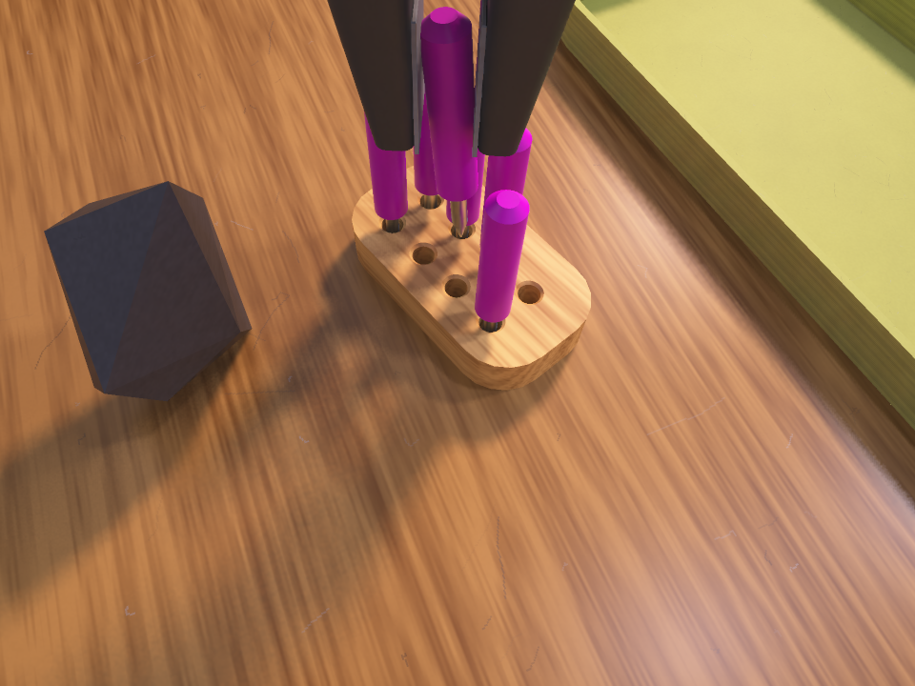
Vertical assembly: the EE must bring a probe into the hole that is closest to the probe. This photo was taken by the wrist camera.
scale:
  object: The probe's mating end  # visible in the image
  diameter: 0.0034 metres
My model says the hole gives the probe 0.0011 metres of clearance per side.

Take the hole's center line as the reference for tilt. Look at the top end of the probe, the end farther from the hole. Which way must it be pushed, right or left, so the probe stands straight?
Right

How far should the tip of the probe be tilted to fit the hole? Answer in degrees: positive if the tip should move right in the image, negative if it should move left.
-5°

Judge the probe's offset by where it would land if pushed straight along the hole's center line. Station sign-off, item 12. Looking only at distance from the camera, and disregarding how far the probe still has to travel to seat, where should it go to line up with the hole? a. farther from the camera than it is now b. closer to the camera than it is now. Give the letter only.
a

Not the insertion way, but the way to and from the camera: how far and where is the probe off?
0.8 mm too close to the camera

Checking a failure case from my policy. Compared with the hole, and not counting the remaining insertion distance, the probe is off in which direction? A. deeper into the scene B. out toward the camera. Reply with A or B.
B
